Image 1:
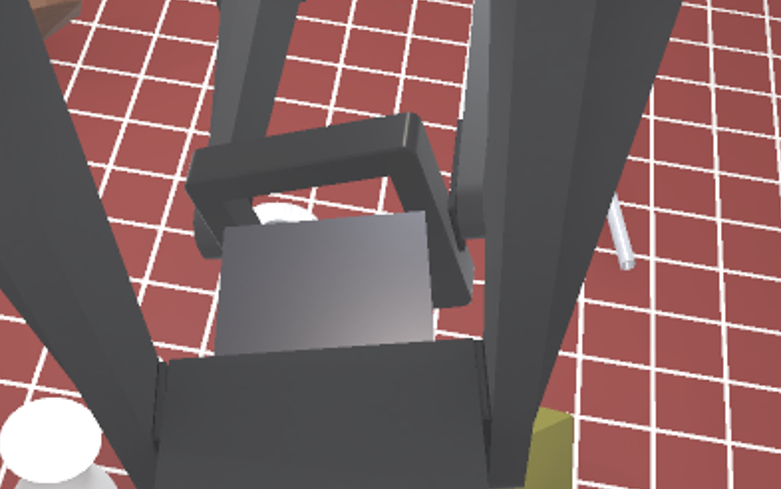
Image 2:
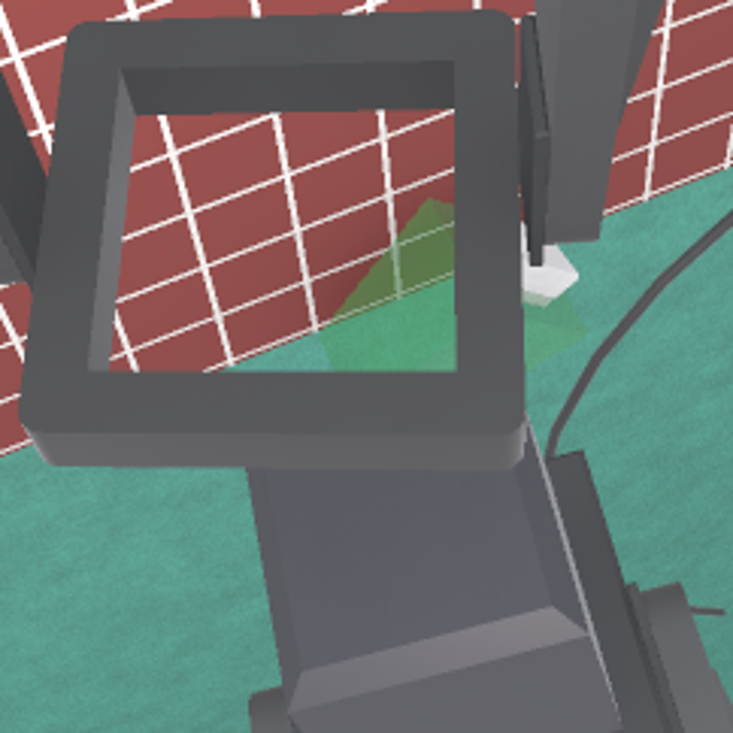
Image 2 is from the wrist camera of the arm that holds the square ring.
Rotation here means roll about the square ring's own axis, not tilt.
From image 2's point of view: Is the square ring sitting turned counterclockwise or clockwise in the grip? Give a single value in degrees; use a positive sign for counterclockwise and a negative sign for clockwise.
-4
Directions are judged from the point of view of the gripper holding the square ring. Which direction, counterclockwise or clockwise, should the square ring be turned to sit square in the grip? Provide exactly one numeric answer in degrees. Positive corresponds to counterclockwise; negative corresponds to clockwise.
+4
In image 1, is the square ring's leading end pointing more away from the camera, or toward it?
Toward
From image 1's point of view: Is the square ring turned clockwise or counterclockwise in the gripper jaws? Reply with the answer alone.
Counterclockwise
